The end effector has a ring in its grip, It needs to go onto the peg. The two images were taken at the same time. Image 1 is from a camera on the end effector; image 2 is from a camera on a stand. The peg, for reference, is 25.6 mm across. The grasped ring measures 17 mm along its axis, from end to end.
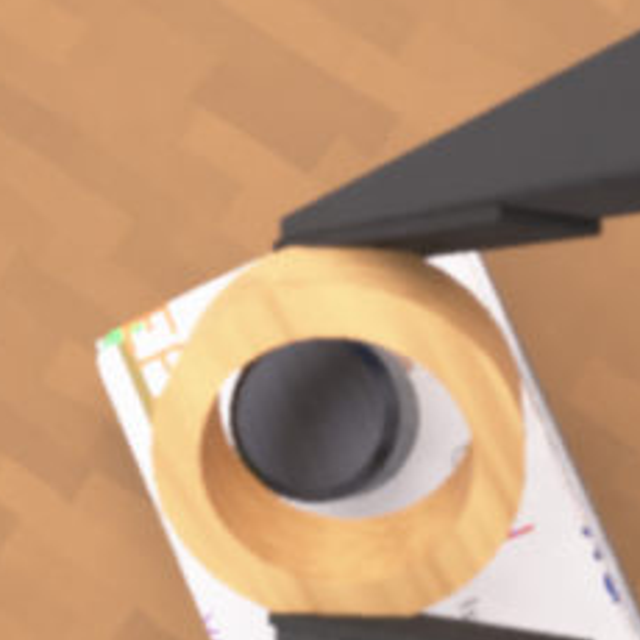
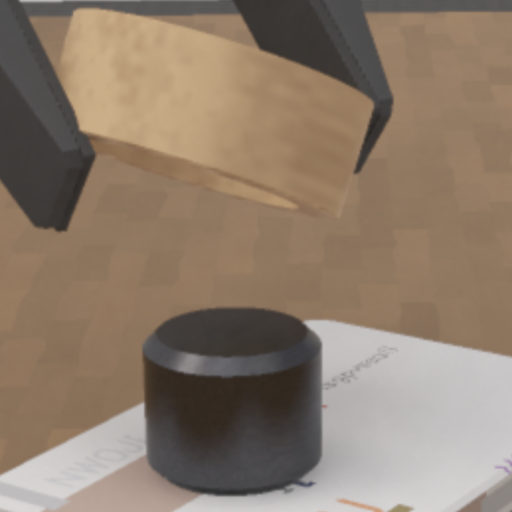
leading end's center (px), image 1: (346, 406)
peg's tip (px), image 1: (309, 414)
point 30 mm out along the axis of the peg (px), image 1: (252, 411)
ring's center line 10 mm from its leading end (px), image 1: (339, 440)
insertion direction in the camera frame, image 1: [0.27, 0.00, 0.96]
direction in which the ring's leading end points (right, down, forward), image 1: [0.14, -0.43, 0.89]
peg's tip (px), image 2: (231, 331)
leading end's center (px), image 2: (189, 174)
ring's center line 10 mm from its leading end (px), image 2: (210, 106)
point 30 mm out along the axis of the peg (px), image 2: (228, 122)
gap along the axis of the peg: 20.8 mm
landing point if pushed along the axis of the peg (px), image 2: (192, 313)
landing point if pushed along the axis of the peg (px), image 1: (377, 409)

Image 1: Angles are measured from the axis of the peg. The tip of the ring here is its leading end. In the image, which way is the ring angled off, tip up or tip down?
Tip up

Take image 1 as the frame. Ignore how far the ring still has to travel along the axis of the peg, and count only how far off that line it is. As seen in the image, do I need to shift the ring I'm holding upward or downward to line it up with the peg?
downward

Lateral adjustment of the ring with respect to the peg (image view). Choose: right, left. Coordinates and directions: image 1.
Left

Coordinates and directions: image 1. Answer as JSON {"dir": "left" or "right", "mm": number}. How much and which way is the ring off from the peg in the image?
{"dir": "right", "mm": 9.8}
